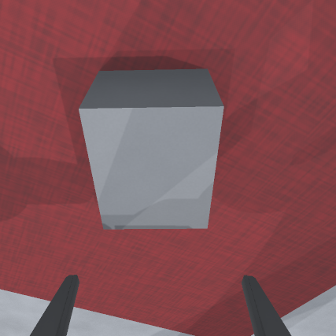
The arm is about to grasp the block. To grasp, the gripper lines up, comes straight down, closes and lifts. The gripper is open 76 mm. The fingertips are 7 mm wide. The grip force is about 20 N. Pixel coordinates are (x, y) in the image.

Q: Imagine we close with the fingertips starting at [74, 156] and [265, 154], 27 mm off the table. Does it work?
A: Yes.
